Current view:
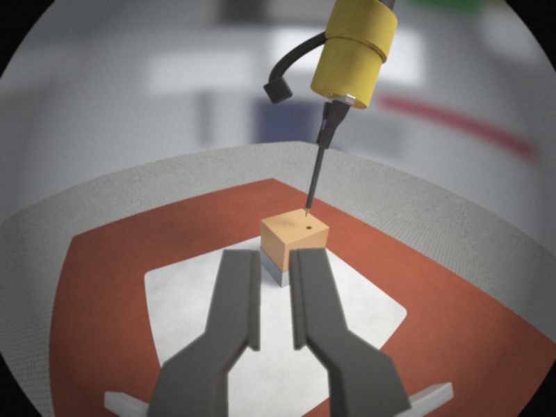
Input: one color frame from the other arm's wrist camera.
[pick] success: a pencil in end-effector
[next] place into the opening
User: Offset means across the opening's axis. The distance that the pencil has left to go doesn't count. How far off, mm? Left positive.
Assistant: 5.7 mm

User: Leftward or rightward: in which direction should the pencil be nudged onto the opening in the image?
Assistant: Rightward

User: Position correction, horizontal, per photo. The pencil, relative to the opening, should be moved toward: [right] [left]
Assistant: Right

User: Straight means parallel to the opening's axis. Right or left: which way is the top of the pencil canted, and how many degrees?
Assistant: Right, 6 degrees

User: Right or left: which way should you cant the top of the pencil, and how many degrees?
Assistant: Left, 6 degrees

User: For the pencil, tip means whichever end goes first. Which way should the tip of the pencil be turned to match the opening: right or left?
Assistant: Right
